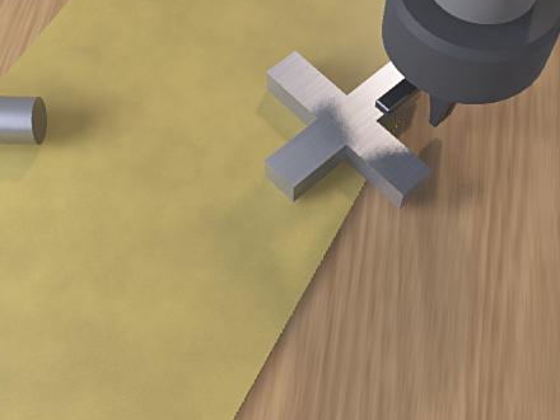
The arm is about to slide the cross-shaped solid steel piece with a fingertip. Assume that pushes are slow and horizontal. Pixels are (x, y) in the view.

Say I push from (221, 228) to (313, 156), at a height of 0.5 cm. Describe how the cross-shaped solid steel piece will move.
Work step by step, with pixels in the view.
In the view, it goes mostly right.
The center of mass is at (345, 127).
The push's line passes through the center of mass.
Pushing right, through the center of mass, slides it with almost no turn.
Answer: It slides along with almost no turn.
